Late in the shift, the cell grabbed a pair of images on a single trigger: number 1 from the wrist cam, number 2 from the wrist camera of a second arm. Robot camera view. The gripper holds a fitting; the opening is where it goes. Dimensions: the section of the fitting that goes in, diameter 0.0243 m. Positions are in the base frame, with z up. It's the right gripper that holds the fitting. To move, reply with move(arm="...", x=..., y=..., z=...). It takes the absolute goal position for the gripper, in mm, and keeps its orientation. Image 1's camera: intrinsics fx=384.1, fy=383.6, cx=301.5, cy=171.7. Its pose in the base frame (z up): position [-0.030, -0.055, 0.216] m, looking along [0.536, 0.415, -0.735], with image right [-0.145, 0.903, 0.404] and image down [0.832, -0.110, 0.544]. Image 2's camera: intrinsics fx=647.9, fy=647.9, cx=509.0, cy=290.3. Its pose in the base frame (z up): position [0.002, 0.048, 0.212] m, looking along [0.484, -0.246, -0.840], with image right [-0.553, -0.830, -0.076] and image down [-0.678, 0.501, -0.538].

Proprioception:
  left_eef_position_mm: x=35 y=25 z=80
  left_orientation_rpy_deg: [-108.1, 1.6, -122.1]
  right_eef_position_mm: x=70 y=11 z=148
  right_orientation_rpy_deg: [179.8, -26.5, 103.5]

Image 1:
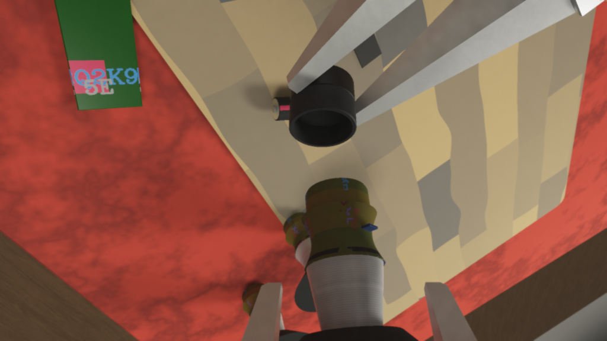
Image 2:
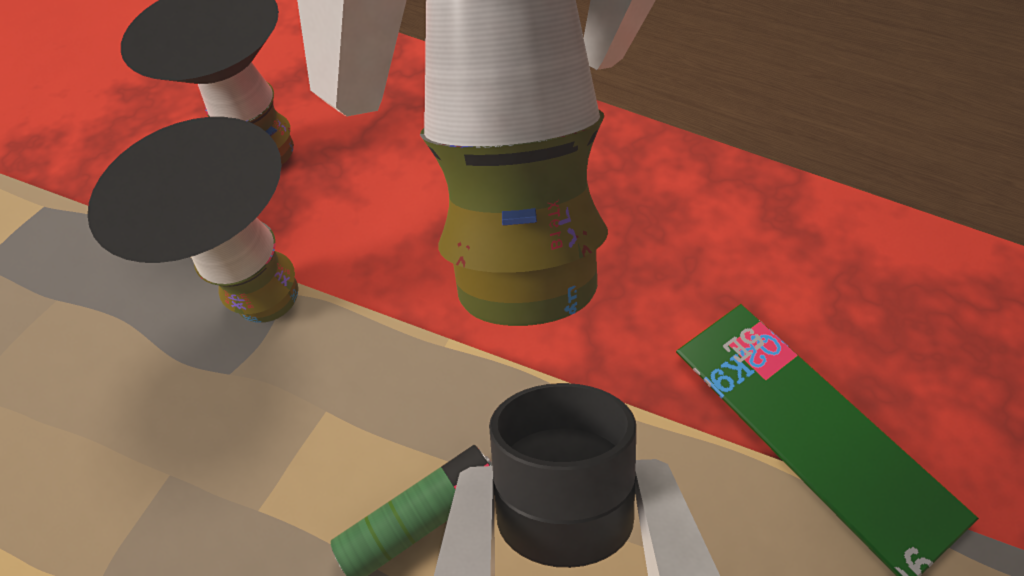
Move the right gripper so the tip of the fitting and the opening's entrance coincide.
move(arm="right", x=55, y=15, z=123)
